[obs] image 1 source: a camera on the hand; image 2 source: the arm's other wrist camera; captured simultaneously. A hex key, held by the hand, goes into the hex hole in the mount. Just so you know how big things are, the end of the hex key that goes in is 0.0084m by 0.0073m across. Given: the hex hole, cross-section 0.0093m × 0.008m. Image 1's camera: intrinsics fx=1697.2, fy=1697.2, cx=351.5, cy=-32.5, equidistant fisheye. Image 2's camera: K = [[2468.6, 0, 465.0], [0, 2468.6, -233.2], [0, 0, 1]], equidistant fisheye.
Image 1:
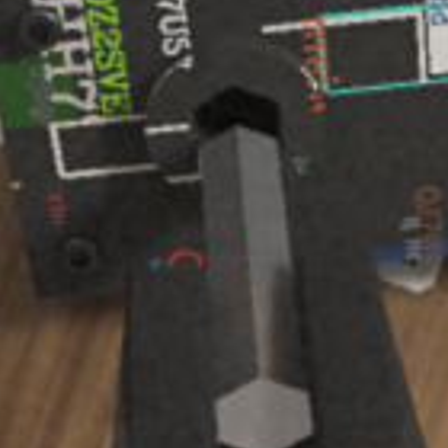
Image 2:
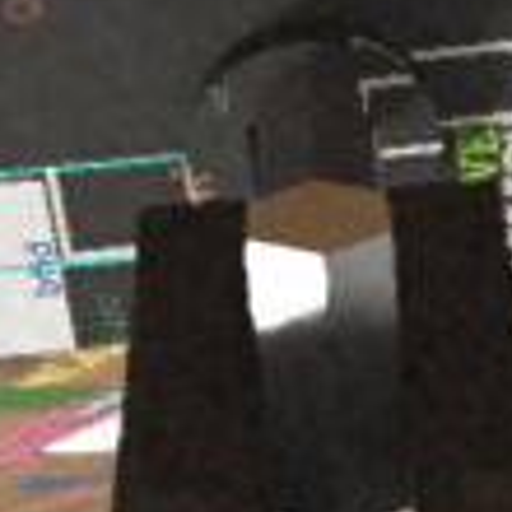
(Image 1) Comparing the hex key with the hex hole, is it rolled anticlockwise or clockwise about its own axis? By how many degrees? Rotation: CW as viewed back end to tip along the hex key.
2° clockwise
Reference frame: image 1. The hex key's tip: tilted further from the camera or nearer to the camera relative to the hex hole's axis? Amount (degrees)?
7° nearer
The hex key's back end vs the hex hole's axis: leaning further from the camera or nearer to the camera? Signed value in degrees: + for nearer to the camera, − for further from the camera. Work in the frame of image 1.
-7
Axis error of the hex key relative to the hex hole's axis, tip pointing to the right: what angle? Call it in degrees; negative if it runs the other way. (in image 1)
0
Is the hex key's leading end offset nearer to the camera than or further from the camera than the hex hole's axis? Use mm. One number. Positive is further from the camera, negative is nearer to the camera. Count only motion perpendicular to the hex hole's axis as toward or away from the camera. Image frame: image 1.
+2.6
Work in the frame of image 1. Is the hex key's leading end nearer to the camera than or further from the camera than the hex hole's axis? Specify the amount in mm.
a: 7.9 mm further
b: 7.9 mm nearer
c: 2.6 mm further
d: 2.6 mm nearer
c
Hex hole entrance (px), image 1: (236, 129)
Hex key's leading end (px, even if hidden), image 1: (239, 156)
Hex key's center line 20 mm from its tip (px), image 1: (252, 302)
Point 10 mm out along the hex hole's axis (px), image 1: (241, 186)
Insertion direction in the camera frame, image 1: [-0.10, -0.43, 0.90]
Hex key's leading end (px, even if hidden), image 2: (311, 122)
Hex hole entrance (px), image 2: (314, 149)
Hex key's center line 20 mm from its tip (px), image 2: (323, 270)
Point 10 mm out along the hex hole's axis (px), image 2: (322, 236)
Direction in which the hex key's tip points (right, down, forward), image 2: [-0.09, -0.31, 0.95]
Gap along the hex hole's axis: 0.6 mm
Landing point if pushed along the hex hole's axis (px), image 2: (310, 117)
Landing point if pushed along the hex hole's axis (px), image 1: (239, 153)
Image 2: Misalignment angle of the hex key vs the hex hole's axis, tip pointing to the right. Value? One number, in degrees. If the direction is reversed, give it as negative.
0
